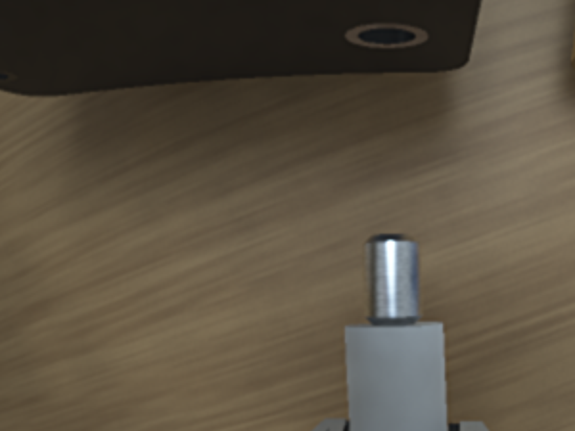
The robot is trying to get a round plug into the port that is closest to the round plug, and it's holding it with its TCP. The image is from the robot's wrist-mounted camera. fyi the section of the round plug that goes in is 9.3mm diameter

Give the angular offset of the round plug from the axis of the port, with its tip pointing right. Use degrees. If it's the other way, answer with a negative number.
-1.0

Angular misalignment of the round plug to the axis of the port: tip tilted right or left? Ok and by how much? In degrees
left, 1.0°

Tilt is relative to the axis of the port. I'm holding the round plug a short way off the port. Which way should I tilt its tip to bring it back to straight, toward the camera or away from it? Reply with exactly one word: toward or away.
toward

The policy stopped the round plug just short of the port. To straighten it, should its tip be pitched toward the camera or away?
Its tip should be pitched toward the camera.

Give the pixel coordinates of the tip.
(390, 235)

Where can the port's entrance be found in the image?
(386, 36)

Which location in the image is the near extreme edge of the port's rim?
(386, 27)

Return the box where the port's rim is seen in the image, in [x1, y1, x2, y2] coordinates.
[357, 27, 416, 44]

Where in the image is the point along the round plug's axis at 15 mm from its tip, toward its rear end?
(394, 331)

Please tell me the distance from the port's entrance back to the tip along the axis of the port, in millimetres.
32.2 mm

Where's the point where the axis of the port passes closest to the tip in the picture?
(385, 235)

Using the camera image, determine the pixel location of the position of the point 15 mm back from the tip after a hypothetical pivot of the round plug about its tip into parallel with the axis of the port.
(392, 328)

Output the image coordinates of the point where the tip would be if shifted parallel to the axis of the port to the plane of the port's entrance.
(392, 36)
